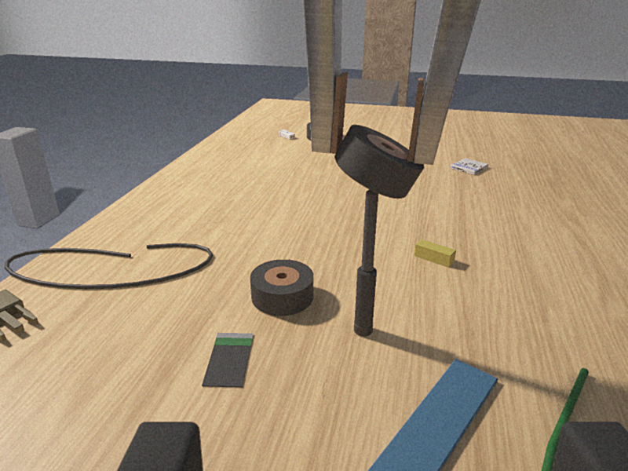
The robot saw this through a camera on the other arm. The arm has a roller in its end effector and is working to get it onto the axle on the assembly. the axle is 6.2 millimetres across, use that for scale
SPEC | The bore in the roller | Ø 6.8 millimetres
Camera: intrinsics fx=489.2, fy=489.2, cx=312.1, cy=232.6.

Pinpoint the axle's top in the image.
x=372, y=190
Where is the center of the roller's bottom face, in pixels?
x=370, y=175
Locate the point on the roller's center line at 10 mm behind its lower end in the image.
x=381, y=157
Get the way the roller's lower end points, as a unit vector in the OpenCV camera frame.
[-0.44, 0.79, 0.44]
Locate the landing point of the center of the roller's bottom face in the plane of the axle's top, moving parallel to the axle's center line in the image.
x=369, y=192
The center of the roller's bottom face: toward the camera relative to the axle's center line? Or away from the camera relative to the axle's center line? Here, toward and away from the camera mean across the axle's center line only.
Toward
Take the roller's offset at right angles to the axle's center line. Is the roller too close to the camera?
Yes.
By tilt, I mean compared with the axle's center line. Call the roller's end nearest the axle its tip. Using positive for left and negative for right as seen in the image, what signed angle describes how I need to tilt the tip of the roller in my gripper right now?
-26°
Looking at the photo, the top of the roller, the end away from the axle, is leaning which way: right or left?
right
